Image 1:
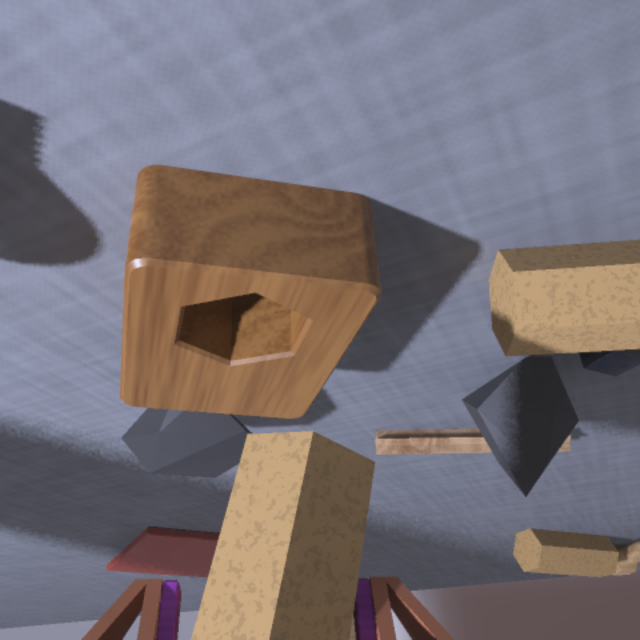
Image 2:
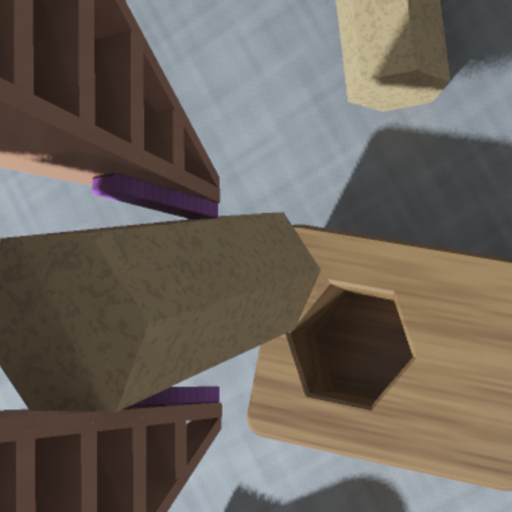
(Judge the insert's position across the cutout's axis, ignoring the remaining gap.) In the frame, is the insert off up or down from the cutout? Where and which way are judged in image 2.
up
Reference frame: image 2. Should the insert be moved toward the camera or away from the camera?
toward the camera
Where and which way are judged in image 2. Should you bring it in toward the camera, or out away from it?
In toward the camera
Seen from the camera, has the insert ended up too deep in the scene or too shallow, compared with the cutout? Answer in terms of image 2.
Too deep
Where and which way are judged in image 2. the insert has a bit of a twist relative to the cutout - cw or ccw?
ccw
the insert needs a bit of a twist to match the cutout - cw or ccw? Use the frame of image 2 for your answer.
cw
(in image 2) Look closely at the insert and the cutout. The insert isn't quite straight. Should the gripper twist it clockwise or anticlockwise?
clockwise
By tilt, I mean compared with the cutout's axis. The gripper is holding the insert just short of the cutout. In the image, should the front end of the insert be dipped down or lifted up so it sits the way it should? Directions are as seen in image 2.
down
